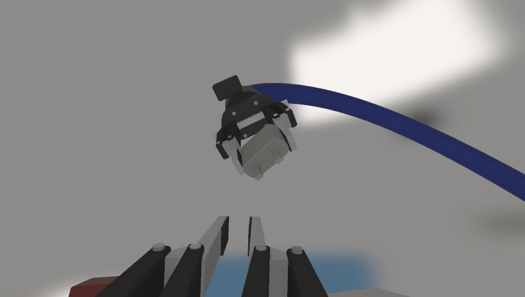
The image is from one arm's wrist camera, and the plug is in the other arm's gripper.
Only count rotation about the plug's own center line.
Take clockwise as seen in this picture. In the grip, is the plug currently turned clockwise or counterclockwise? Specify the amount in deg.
20 degrees counterclockwise
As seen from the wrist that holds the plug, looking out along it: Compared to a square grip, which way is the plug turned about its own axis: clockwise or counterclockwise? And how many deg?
20 degrees clockwise
